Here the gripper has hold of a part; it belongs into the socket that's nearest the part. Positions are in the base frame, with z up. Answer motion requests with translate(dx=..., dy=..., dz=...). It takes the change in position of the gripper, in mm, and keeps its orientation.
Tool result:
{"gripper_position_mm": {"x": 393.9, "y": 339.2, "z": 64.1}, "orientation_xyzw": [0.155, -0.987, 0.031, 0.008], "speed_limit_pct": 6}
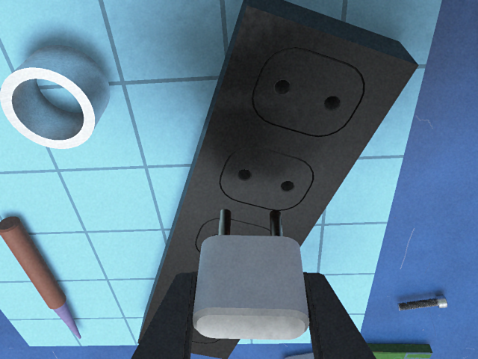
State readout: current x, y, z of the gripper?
{"x": 393.9, "y": 339.2, "z": 64.1}

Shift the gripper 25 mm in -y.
translate(dx=0.0, dy=-25.0, dz=0.0)
